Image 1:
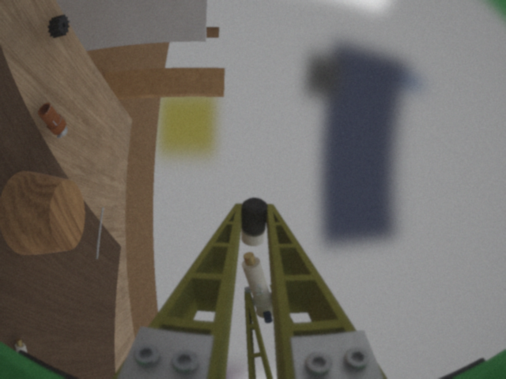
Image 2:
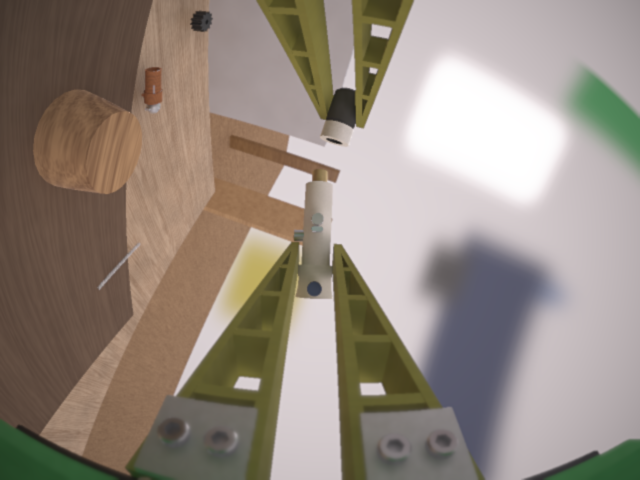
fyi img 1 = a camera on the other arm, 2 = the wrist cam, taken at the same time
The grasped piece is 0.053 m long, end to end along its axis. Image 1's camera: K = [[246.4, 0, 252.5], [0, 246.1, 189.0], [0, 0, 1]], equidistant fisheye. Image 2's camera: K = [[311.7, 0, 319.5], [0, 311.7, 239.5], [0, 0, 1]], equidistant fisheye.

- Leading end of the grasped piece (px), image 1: [248, 255]
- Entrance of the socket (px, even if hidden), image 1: [252, 238]
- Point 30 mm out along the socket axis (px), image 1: [250, 271]
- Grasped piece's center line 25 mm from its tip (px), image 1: [257, 284]
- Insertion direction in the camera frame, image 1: [0.05, -0.85, -0.53]
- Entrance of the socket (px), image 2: [334, 141]
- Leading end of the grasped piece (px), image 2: [320, 171]
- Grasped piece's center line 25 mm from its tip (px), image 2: [317, 228]
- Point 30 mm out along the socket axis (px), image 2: [313, 207]
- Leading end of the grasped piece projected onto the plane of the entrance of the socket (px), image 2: [330, 140]
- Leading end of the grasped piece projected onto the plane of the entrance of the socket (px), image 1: [249, 237]
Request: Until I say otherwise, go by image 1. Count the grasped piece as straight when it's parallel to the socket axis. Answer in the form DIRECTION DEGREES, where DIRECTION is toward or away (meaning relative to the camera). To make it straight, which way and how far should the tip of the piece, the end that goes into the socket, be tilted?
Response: toward 9
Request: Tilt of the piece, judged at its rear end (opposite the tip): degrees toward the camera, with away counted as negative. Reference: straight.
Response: 9°
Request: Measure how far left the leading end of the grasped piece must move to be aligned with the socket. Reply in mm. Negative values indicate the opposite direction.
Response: -2.0
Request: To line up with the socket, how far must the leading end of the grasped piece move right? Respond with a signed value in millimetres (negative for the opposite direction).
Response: 2.0
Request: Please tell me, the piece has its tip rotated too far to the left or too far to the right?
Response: Too far to the left.
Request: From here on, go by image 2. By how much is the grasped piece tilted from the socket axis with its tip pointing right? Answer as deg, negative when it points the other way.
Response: -14
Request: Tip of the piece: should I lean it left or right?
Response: Right.
